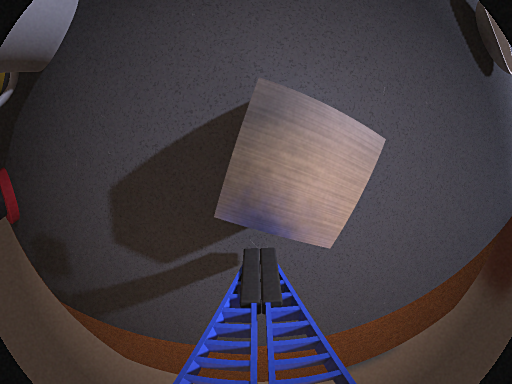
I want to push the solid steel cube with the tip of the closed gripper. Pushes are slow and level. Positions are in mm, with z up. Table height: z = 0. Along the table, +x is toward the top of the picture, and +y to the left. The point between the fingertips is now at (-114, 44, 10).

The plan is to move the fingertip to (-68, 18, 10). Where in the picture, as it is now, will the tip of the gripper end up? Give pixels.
(322, 169)

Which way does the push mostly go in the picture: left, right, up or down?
up

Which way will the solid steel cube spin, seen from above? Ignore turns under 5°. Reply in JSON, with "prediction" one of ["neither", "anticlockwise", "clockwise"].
{"prediction": "anticlockwise"}

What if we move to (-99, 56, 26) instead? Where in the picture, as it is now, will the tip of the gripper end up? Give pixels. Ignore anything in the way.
(233, 254)

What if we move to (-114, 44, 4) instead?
(259, 248)
